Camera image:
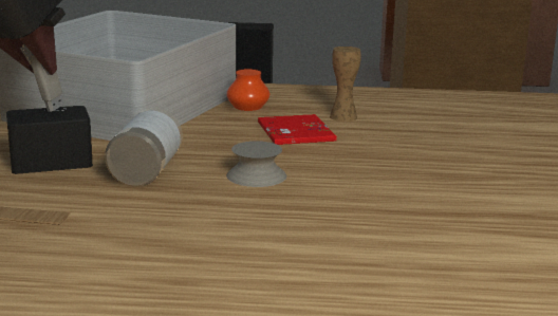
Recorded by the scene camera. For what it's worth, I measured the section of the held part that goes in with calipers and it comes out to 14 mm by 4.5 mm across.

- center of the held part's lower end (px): [56, 107]
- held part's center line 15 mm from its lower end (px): [50, 89]
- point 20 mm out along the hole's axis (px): [53, 83]
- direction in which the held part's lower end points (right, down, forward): [0.16, 0.87, 0.47]
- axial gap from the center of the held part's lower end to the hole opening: 3 mm
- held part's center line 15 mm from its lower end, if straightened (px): [54, 87]
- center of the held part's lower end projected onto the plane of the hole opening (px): [56, 112]
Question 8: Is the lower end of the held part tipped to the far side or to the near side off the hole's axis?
far side
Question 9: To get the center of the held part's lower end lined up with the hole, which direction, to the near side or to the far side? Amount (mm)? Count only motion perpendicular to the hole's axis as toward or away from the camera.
Hard to tell from this view: somewhere between 2 mm to the near side and 10 mm to the far side. I'd look again from closer, or from another side.
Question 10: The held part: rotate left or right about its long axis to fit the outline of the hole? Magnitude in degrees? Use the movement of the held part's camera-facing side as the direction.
42° left
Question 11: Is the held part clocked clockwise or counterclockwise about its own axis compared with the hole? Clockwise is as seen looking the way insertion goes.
counterclockwise
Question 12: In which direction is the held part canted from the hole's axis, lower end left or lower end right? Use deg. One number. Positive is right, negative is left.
12
